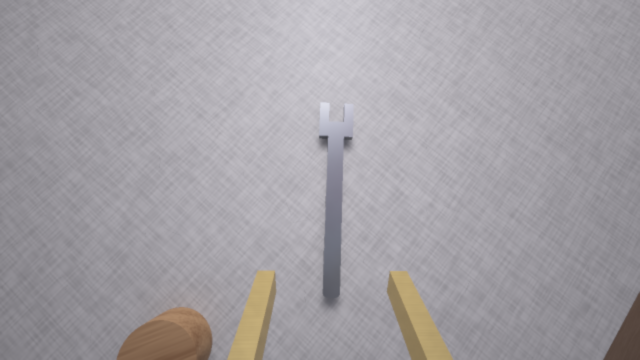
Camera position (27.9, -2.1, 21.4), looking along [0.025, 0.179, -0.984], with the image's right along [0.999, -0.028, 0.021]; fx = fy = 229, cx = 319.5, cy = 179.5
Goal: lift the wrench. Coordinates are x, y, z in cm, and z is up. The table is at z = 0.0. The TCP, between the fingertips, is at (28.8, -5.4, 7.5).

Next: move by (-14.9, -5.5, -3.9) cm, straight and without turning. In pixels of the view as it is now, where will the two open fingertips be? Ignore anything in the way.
(63, 359) and (159, 358)

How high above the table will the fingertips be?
3.6 cm

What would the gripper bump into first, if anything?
Nothing
